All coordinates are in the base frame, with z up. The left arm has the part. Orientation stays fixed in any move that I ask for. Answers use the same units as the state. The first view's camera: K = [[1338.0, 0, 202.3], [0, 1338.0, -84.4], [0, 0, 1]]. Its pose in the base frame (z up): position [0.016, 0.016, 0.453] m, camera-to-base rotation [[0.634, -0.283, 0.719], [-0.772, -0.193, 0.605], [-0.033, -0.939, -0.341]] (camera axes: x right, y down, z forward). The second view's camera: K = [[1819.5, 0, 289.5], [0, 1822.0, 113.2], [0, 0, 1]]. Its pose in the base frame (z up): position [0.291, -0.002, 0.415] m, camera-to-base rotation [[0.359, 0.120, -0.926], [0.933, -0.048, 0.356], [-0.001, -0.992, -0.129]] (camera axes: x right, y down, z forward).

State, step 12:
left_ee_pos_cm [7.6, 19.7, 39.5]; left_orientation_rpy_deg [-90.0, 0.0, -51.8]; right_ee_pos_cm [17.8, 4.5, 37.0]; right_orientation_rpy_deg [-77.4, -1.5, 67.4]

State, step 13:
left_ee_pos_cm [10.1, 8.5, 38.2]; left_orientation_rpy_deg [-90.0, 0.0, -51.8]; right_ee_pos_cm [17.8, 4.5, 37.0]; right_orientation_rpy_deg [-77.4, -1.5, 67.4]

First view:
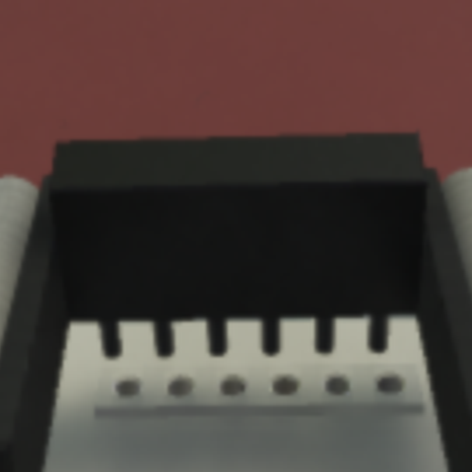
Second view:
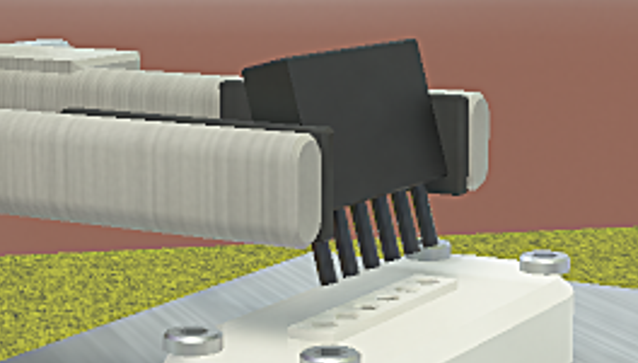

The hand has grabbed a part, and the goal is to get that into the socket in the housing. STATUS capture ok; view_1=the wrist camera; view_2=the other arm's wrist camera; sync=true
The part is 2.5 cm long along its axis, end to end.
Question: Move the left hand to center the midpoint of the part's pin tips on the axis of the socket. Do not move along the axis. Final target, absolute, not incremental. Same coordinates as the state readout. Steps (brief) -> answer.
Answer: Now at [10.1, 8.5, 38.2]
Move by [0.1, -0.1, 0.0]
x: 10.1 + 0.1 = 10.2
y: 8.5 - 0.1 = 8.4
z: 38.2 + 0.0 = 38.2
So: [10.2, 8.4, 38.2]
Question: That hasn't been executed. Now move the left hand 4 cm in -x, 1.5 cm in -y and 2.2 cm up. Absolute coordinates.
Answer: [6.1, 7.0, 40.4]
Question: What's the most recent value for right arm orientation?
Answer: [-77.4, -1.5, 67.4]
